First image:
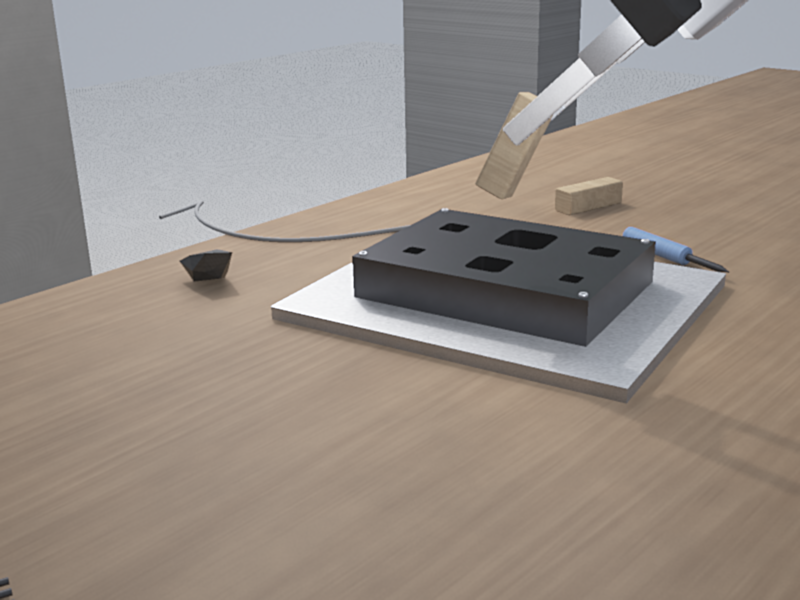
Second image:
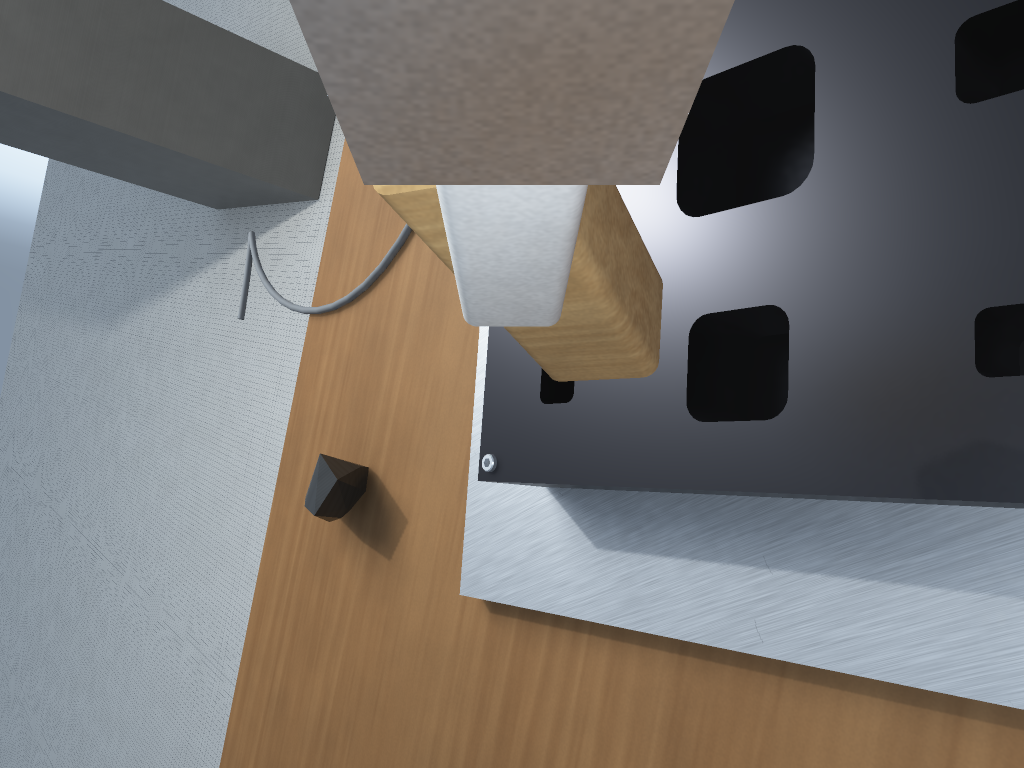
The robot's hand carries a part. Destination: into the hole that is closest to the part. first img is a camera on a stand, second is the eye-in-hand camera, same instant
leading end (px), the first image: (493, 191)
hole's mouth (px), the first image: (489, 264)
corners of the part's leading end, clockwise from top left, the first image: (474, 184), (485, 182), (511, 197), (501, 199)
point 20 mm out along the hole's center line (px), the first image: (489, 234)
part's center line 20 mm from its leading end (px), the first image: (507, 162)
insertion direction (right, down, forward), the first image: [0.02, 0.93, 0.37]
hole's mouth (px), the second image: (735, 364)
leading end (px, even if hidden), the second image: (605, 328)
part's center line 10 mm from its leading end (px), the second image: (589, 304)
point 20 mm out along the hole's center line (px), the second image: (685, 349)
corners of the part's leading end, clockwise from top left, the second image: (561, 286), (660, 277), (655, 374), (551, 379)
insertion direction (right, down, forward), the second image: [0.72, 0.15, 0.67]
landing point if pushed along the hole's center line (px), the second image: (746, 371)
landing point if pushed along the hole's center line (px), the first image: (492, 265)

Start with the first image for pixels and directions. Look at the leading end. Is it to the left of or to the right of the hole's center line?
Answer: right

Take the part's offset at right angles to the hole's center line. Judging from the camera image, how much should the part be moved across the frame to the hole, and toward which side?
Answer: 2 mm toward the left

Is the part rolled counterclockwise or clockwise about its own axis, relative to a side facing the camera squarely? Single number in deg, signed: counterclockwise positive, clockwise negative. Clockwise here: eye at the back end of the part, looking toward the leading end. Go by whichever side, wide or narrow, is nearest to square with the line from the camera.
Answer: -15

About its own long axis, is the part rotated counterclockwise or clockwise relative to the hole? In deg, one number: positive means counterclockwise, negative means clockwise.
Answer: 5

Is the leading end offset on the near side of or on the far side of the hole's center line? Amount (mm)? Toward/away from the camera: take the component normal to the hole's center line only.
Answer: 3 mm to the near side

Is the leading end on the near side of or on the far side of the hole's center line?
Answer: near side
